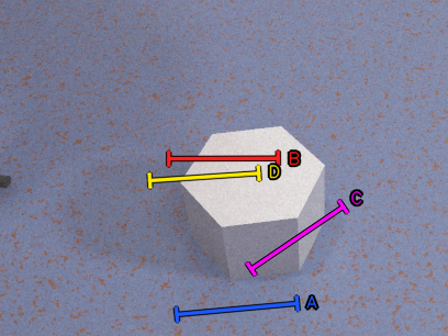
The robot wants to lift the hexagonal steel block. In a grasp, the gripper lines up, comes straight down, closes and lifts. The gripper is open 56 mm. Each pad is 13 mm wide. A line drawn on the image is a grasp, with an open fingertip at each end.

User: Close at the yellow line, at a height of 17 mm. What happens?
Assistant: A finger hits the hexagonal steel block on the way in.
